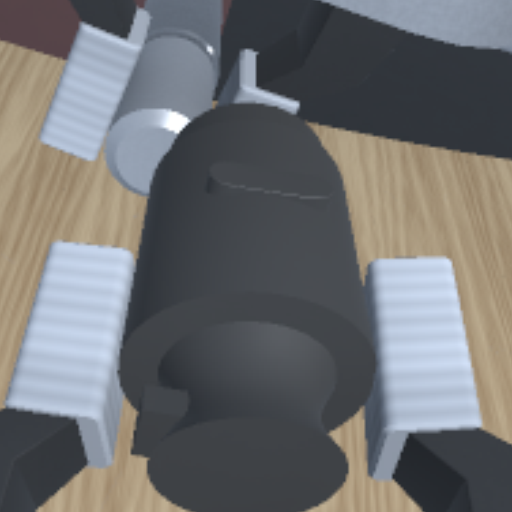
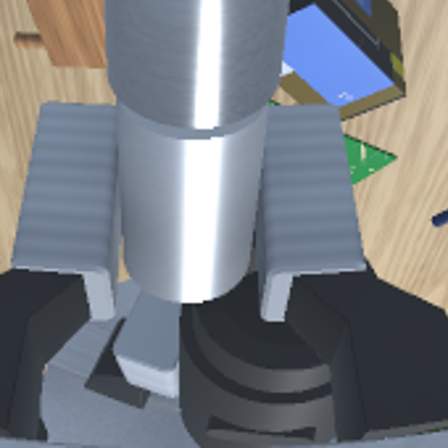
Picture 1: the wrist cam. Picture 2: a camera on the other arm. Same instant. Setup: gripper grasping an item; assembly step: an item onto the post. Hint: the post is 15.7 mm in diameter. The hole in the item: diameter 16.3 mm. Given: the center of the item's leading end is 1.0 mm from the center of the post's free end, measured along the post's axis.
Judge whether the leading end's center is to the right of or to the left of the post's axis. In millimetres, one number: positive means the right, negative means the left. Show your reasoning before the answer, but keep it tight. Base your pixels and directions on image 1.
Leading end at (247, 168), post at (155, 161)
Gap along the axis ≈ 1.0 mm
Pushed straight on, it lands at (247, 165)
Its miss has a component of 91.8 px to the right
Scale that way ≈ 6.88 px/mm
Offset = 91.8 / 6.88 = 13.3 mm
Answer: 13.3

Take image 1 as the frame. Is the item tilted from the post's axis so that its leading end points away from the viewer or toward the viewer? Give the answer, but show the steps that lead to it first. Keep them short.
If it were straight, the item would be seen about 30° from end-on
It's seen about 34° from end-on
Its back end leans 34 - 30 = 4° away from the viewer, so its leading end points toward the viewer
Answer: Toward

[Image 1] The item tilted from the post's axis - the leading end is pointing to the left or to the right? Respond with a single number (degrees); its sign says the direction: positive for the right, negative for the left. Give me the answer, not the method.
0

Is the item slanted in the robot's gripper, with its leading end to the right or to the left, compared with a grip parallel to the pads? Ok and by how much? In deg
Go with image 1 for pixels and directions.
Left, 2°

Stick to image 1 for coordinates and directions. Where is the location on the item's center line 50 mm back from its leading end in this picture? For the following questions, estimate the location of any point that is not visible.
(247, 439)

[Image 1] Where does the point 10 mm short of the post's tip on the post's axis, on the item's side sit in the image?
(149, 195)

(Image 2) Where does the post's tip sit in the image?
(186, 261)

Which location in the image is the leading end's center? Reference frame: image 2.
(288, 292)

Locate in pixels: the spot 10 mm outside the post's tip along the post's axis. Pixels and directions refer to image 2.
(184, 300)

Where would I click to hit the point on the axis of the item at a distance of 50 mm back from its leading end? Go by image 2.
(259, 415)

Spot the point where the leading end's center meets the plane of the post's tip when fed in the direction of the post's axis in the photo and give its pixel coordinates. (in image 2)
(289, 288)
